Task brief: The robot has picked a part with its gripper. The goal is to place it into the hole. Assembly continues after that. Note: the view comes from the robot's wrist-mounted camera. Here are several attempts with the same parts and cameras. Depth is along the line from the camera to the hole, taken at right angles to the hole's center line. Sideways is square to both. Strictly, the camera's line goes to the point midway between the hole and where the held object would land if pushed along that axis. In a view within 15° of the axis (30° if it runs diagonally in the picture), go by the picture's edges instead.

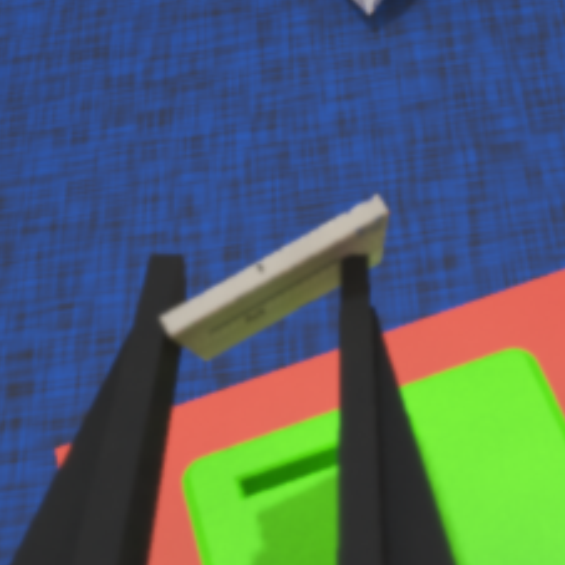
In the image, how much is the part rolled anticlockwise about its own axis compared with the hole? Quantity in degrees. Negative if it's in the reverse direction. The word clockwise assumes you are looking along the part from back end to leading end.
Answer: 10
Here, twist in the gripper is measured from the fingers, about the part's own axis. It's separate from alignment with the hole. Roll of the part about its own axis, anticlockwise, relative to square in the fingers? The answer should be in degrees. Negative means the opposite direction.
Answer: 30
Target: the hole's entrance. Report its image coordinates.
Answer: [326, 457]
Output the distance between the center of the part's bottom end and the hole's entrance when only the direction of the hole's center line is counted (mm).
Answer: 30 mm

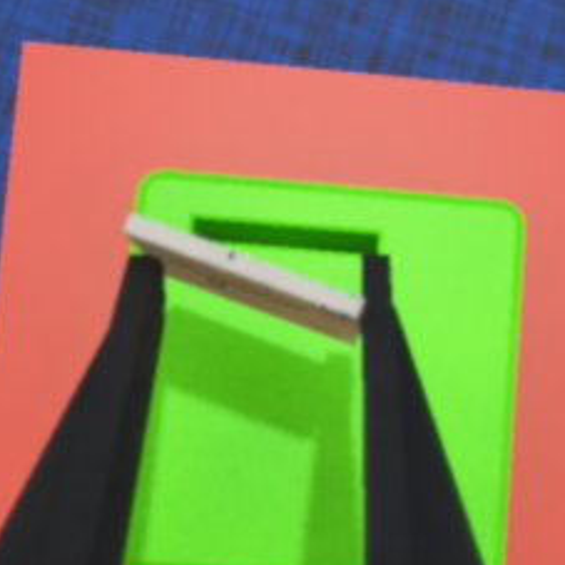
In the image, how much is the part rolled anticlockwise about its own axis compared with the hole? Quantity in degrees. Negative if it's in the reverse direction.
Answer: -16
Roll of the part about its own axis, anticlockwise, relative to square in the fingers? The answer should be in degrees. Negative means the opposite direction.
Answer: -21
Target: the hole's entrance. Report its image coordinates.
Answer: [285, 236]
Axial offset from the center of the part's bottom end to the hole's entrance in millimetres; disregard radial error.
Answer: Unclear when looking along the axis: about 8 to 27 mm. A side view would settle it.

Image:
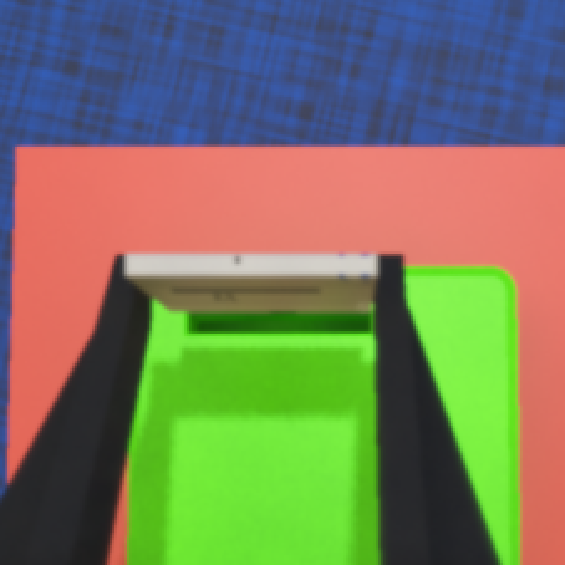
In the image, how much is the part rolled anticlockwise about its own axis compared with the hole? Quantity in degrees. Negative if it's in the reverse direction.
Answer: 0
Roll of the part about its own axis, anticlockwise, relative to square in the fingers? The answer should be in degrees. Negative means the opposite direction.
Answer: 0
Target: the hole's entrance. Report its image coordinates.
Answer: [279, 321]
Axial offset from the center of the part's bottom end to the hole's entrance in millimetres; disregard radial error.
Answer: Unclear when looking along the axis: about 13 to 31 mm. A side view would settle it.

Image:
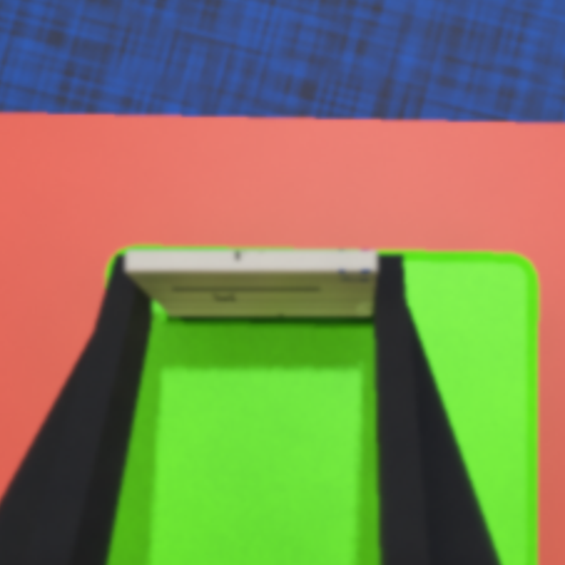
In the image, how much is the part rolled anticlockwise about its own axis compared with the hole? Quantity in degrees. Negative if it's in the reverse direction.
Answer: 1
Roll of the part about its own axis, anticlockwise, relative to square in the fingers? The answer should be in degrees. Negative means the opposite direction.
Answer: 0
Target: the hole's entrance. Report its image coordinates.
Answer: [270, 310]
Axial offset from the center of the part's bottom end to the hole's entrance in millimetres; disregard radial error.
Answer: Unclear when looking along the axis: about 0 to 10 mm. A side view would settle it.

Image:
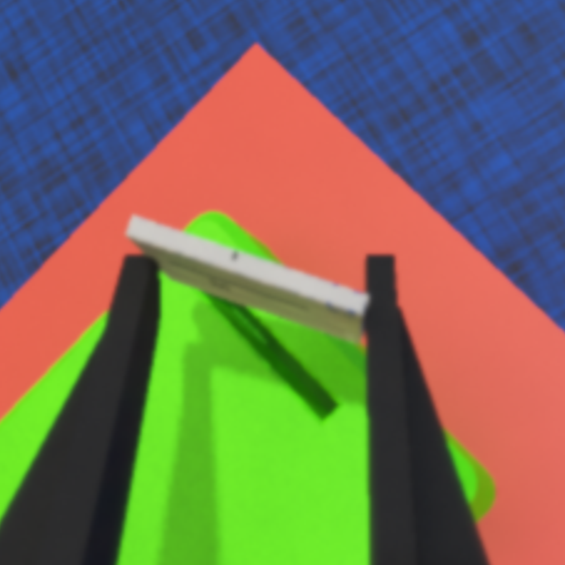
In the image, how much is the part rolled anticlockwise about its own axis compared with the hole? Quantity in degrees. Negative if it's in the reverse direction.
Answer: 27
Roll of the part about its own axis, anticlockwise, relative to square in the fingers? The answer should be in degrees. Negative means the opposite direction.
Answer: -19
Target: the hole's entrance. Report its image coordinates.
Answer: [265, 344]
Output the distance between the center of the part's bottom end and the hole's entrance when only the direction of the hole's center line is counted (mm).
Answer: 9 mm

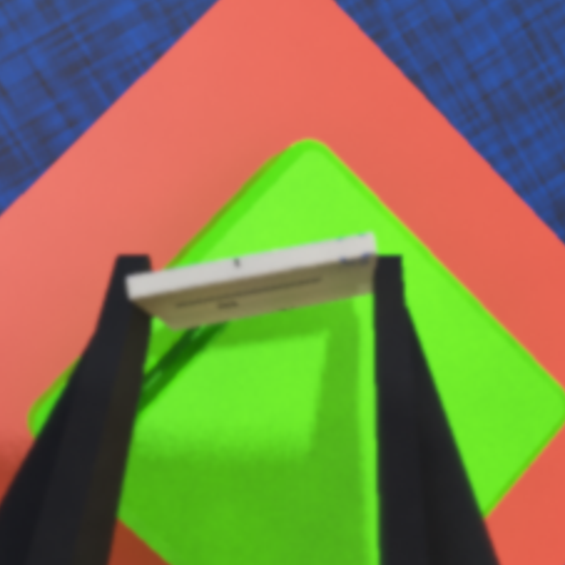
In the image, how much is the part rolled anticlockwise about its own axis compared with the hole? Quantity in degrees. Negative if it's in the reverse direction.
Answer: -37
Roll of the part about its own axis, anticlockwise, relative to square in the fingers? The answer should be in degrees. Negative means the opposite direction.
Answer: 10
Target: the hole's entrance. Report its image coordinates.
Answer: [184, 351]
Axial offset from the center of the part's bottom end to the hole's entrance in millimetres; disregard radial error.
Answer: Unclear when looking along the axis: about 2 to 19 mm. A side view would settle it.

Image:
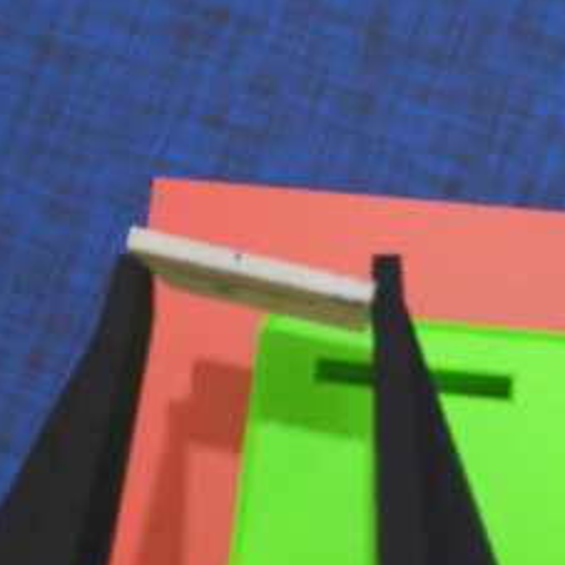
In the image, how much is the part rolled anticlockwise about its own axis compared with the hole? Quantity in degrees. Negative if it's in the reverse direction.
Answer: -7
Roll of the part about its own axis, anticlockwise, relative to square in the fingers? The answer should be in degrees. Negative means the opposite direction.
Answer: -13
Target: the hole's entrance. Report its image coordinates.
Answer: [412, 378]
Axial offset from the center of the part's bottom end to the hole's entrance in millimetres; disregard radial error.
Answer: Unclear when looking along the axis: about 3 to 20 mm. A side view would settle it.
